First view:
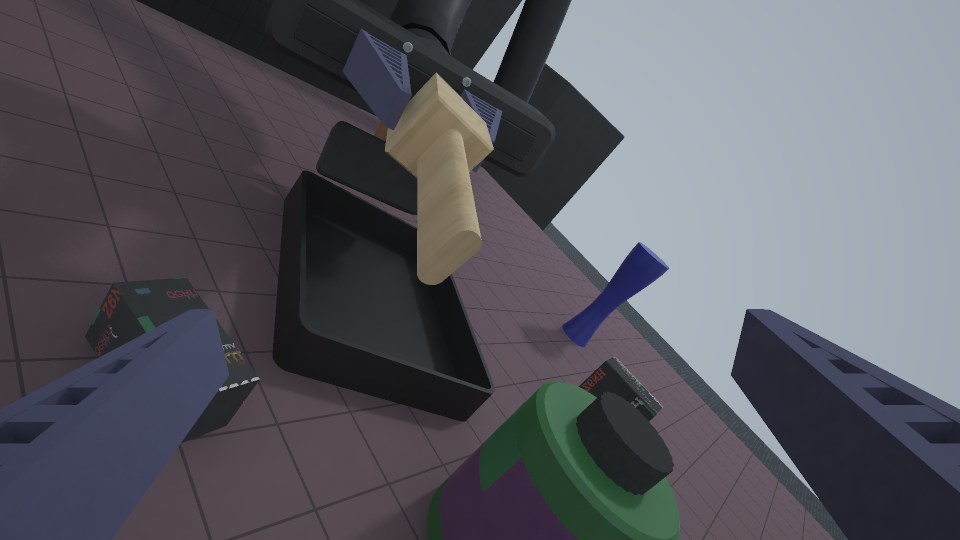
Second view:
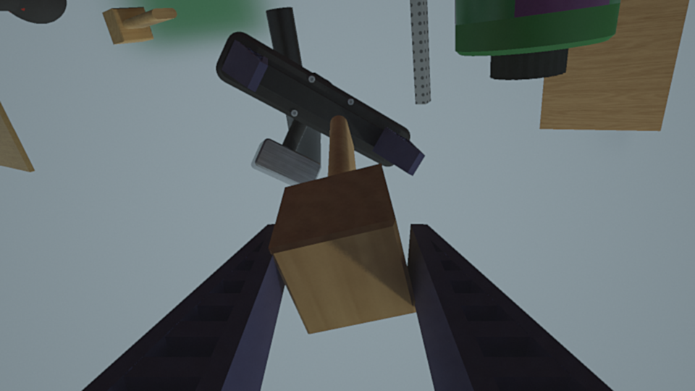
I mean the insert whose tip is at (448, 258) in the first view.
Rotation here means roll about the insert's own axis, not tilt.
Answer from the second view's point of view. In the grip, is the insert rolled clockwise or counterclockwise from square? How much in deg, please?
Counterclockwise, 15 deg
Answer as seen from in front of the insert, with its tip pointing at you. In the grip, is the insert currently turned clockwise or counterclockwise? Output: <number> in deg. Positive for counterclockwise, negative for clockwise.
-15
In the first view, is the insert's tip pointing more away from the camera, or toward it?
Toward
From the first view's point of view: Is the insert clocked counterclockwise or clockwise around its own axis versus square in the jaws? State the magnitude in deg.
Clockwise, 15 deg
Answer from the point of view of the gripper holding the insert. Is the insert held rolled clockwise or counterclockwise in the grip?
Counterclockwise
